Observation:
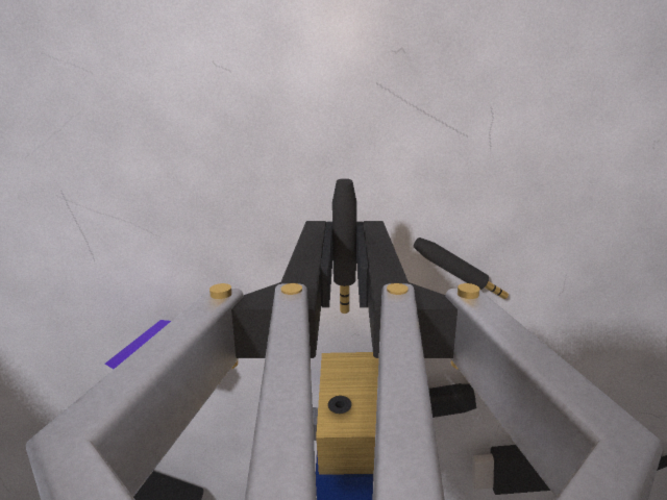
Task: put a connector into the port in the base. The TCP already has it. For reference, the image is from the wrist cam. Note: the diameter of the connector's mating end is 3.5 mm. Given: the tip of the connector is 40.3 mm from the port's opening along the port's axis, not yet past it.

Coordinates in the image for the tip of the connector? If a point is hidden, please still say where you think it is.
(344, 311)
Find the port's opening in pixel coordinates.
(339, 404)
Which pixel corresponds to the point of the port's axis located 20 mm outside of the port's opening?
(338, 364)
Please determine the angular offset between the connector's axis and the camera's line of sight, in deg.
52°
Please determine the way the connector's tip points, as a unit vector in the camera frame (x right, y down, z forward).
[0.00, 0.87, 0.49]
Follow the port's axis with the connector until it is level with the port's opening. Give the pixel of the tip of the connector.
(347, 394)
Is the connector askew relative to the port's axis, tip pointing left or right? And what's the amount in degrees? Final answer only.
Left, 1°
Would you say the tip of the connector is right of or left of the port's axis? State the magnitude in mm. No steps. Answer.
Right, 3.1 mm
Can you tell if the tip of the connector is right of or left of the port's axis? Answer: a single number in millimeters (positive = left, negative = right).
-3.1
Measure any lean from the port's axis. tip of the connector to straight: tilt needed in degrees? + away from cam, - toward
-3°
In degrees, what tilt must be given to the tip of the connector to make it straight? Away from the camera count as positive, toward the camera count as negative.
-3°
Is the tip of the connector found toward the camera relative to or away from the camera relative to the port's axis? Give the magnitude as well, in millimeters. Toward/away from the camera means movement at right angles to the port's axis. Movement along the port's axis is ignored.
Away, 5.1 mm
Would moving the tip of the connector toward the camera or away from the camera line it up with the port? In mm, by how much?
Toward, 5.1 mm
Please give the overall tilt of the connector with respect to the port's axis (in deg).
3°
